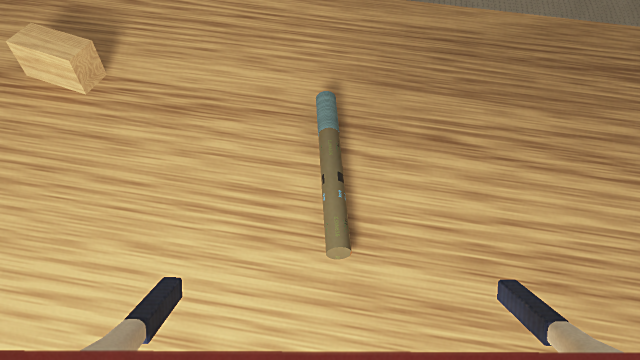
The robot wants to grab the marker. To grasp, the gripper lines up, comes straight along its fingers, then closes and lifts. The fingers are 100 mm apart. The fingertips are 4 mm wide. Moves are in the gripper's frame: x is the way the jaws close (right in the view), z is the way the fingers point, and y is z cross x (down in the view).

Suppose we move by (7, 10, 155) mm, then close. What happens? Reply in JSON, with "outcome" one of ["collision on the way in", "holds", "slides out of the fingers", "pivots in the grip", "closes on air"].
{"outcome": "holds"}

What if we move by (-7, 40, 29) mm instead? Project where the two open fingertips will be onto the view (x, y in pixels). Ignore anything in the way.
(188, 357) and (444, 358)

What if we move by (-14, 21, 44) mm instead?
(180, 296) and (419, 298)

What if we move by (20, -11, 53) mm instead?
(262, 218) and (494, 220)
